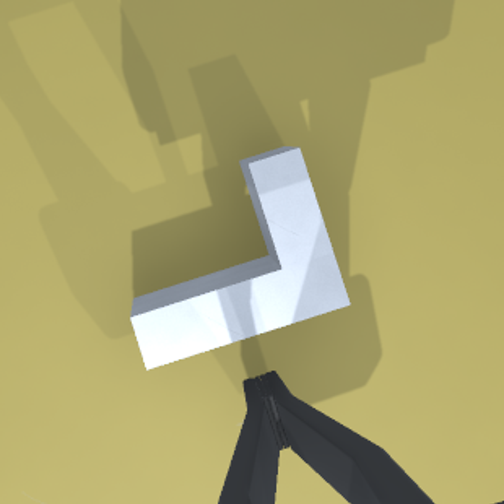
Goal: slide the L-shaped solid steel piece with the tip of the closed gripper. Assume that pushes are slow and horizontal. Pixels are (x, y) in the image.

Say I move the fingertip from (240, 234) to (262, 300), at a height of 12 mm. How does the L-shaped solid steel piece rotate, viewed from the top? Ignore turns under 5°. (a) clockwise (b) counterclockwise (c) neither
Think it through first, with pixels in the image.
In the image, it goes mostly down.
The center of mass is at (252, 268).
The push's line passes through the center of mass.
Pushing down, through the center of mass, slides it with almost no turn.
Answer: c
